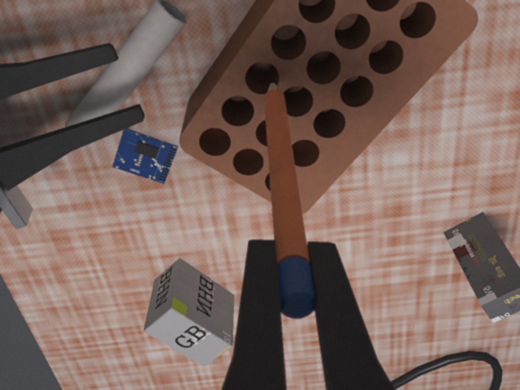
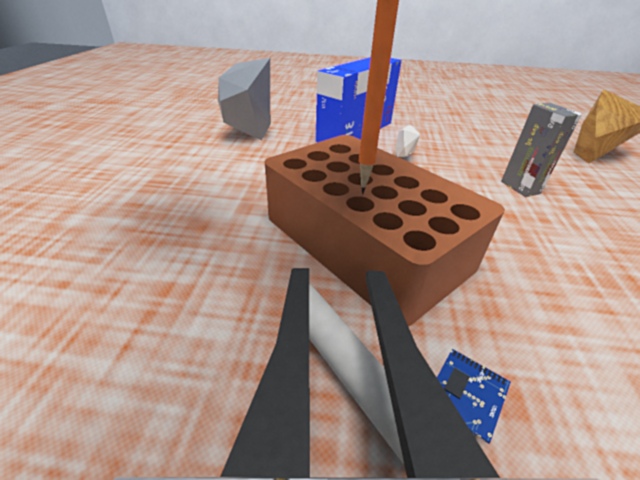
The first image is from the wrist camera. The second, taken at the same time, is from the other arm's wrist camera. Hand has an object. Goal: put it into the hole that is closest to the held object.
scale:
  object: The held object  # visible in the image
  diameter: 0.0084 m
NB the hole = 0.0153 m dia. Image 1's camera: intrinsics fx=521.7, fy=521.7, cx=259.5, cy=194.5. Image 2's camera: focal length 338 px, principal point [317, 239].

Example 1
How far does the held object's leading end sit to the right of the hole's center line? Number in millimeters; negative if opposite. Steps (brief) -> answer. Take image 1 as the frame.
Leading end at [272, 81], hole at [262, 78]
Gap along the axis ≈ 3.5 mm
Pushed straight in, it lands at [272, 78]
Its miss has a component of 9.8 px to the right
Scale that way ≈ 2.25 px/mm
Offset = 9.8 / 2.25 = 4.4 mm
=> 4.4
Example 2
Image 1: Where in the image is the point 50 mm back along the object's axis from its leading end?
[278, 132]
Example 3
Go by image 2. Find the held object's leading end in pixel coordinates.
[362, 194]
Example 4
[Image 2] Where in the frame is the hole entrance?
[360, 203]
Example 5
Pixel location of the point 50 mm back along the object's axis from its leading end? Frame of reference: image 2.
[375, 96]
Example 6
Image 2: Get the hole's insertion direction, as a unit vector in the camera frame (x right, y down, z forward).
[-0.03, 0.78, 0.63]
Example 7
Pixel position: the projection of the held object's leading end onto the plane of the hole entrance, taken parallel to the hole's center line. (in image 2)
[361, 199]
